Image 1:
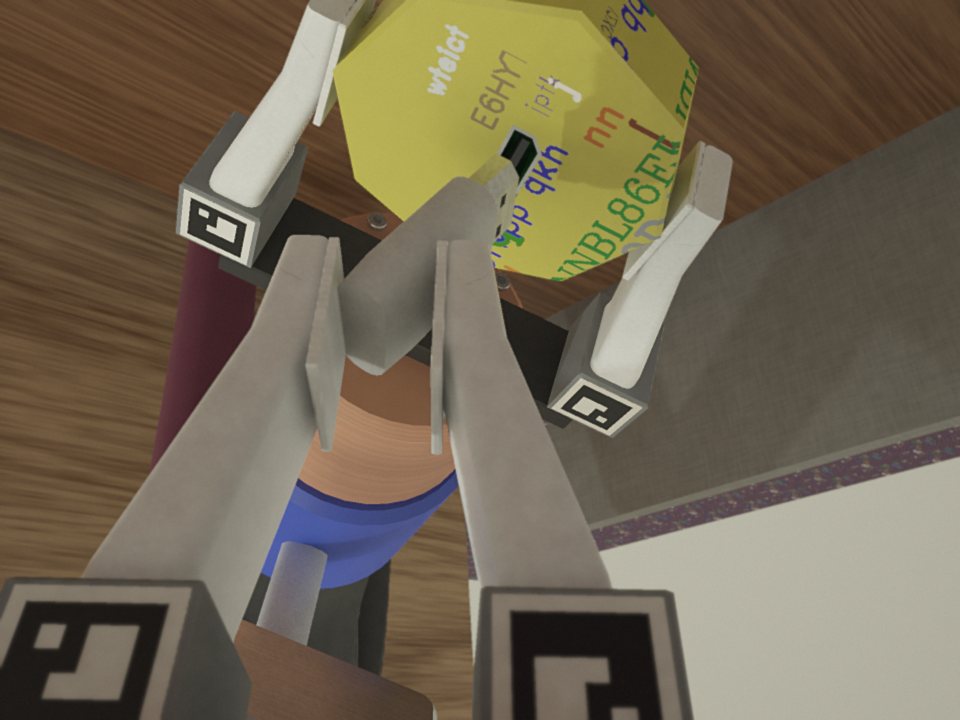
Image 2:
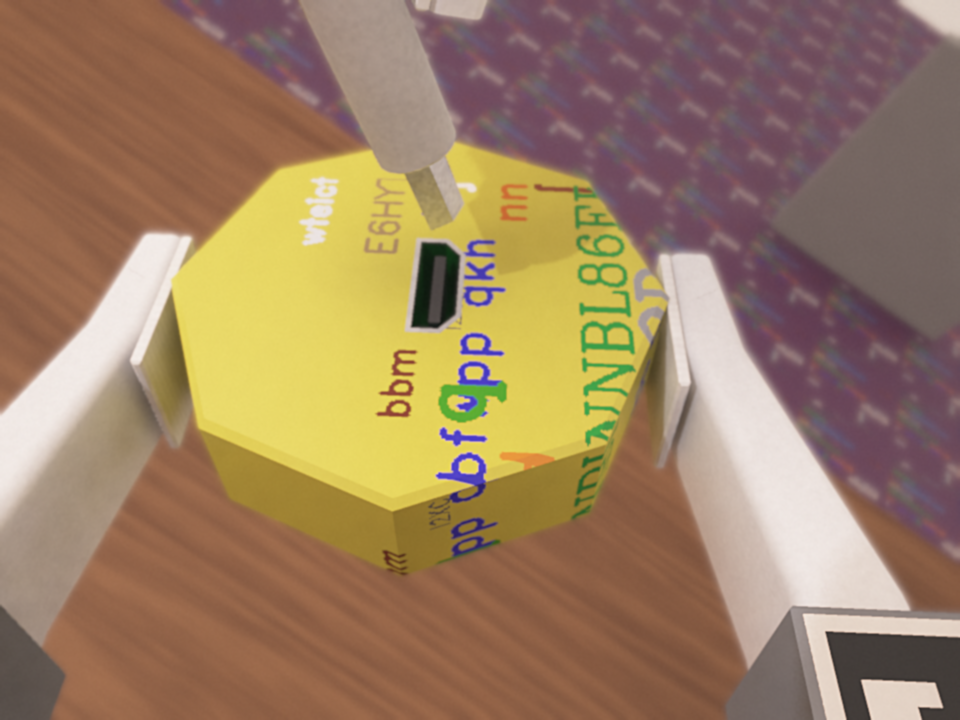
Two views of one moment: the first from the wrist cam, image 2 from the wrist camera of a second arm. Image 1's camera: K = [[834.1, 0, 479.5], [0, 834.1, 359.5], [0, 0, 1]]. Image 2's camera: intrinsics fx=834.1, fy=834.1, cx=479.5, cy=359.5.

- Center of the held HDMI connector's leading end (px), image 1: [503, 194]
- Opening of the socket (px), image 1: [512, 165]
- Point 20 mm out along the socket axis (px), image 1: [477, 252]
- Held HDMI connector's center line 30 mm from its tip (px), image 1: [383, 309]
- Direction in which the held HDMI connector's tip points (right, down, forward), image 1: [0.56, -0.63, 0.55]
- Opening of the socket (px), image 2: [437, 283]
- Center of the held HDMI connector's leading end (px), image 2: [437, 188]
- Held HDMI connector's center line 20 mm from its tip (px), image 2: [368, 32]
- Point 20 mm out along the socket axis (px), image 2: [431, 147]
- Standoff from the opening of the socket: 11.1 mm
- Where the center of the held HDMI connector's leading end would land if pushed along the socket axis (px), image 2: [439, 258]
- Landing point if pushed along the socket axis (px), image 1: [522, 148]
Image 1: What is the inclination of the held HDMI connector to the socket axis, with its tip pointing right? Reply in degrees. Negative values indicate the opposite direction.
18
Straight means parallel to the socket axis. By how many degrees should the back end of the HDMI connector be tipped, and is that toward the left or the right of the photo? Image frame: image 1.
18°, toward the right.
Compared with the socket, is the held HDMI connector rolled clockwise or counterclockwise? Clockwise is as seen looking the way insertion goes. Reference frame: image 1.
Counterclockwise
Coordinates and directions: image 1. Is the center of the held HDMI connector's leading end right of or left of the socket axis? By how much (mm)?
Right, 0.5 mm
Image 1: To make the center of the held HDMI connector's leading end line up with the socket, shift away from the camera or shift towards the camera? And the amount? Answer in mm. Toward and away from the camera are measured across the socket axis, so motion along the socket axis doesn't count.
Away, 4.4 mm
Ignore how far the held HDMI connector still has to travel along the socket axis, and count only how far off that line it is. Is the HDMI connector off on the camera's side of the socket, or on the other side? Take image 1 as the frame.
the camera's side
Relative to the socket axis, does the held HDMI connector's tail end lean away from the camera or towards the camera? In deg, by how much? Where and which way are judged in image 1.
Towards, 1 degree
